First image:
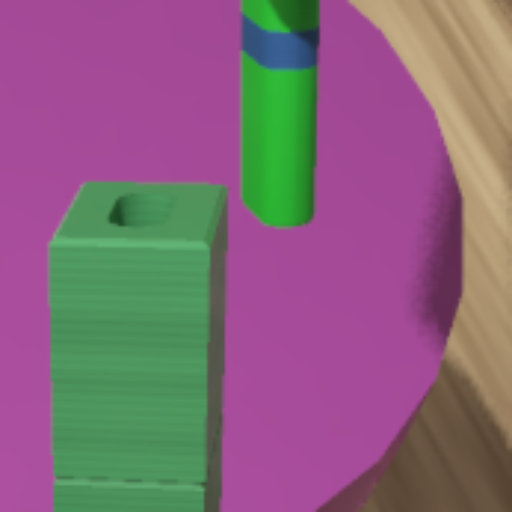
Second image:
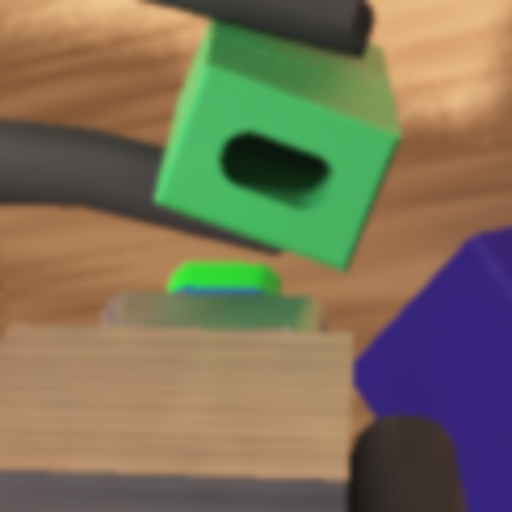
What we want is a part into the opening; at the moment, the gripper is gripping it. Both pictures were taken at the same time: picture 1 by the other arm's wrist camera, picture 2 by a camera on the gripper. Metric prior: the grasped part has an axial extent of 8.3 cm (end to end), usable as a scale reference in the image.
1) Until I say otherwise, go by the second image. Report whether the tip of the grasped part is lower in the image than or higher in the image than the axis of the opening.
lower
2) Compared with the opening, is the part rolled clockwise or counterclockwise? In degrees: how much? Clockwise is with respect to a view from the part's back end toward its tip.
counterclockwise, 19.6°
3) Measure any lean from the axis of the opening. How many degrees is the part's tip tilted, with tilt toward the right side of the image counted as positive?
1.7°
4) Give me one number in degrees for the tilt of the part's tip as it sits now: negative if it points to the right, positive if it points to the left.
-1.7°
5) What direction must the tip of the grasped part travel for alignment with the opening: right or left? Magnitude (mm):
right, 3.3 mm
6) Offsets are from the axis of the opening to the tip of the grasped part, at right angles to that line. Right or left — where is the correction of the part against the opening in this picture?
Right
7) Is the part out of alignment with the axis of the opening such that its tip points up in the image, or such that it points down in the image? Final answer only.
down
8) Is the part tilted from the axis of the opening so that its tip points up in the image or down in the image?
down
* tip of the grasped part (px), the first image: (277, 209)
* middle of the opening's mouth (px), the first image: (142, 209)
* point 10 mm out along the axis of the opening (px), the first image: (142, 50)
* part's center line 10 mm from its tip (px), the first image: (279, 49)
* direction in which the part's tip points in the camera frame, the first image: [0.05, 0.86, 0.51]
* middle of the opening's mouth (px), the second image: (276, 170)
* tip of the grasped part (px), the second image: (226, 286)
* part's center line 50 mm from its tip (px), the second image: (179, 456)
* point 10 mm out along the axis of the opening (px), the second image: (276, 197)
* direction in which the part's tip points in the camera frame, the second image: [0.13, -0.34, 0.93]
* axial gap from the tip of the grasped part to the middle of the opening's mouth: 0.3 mm
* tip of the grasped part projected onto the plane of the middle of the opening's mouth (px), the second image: (226, 286)
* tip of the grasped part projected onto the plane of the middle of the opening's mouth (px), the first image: (276, 214)
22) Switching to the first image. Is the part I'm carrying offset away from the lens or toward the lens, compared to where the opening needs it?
It's offset toward the lens.
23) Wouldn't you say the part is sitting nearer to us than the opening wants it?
Yes
